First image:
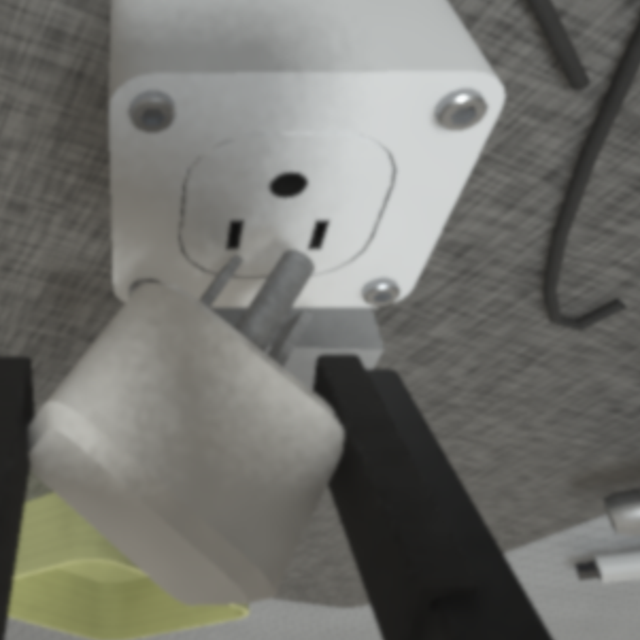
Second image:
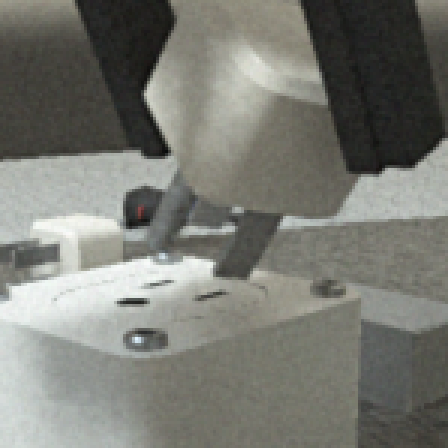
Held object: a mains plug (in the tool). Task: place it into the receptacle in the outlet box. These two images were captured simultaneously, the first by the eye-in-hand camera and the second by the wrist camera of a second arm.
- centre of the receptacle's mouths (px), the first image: (281, 213)
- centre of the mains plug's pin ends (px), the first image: (281, 277)
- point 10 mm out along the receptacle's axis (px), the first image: (294, 267)
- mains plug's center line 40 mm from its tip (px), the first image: (126, 517)
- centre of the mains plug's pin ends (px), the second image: (189, 247)
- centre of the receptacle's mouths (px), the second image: (160, 294)
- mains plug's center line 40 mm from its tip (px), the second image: (297, 42)
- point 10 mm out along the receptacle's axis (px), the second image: (158, 234)
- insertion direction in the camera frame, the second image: [0.03, 0.95, 0.30]
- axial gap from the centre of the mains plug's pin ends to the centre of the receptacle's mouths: 7 mm
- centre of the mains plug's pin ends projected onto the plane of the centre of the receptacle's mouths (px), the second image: (190, 288)
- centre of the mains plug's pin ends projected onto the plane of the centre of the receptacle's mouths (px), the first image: (273, 240)
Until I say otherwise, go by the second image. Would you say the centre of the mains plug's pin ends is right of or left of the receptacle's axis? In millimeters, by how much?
right, 5 mm
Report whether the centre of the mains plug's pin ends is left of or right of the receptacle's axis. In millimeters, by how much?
right, 5 mm
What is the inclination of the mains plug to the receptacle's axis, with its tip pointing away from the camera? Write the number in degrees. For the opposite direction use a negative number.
+27
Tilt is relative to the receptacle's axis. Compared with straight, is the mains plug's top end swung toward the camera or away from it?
The top end is swung toward the camera.
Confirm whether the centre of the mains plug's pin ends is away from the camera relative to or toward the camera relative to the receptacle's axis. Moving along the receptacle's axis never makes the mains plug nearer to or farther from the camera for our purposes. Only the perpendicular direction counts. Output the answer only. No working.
away
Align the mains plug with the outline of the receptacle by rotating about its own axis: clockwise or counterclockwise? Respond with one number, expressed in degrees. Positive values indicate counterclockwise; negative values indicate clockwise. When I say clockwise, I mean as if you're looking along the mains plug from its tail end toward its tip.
+19
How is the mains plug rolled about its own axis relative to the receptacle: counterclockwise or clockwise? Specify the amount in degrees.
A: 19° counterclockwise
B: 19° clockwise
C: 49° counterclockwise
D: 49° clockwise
B
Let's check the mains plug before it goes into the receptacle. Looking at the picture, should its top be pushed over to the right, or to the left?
Left
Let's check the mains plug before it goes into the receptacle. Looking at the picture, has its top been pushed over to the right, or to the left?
Right
